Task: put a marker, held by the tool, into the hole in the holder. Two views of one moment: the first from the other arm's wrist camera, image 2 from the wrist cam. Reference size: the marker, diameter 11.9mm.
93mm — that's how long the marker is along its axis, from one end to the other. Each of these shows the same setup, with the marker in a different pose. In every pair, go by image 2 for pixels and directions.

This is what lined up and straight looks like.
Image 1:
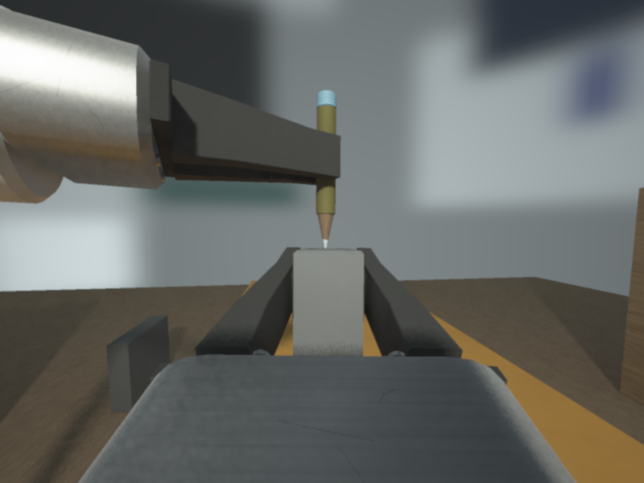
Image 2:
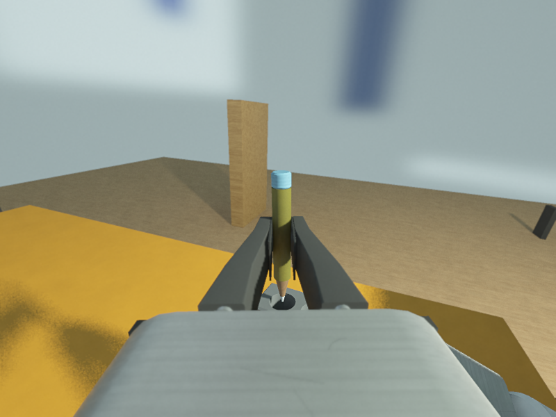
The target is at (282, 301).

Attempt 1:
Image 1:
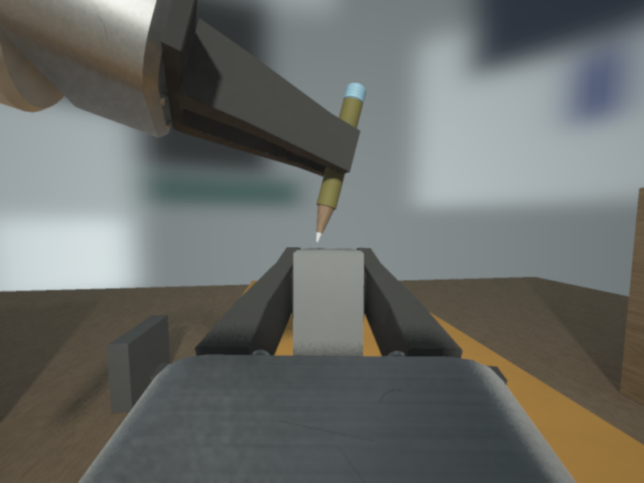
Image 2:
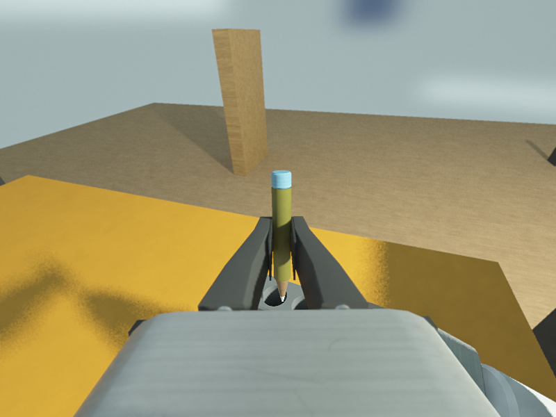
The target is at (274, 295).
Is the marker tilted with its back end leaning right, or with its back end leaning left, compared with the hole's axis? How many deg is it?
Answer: Right, 6 degrees
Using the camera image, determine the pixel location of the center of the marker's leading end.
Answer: (282, 301)
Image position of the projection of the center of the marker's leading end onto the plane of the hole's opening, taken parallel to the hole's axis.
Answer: (282, 304)
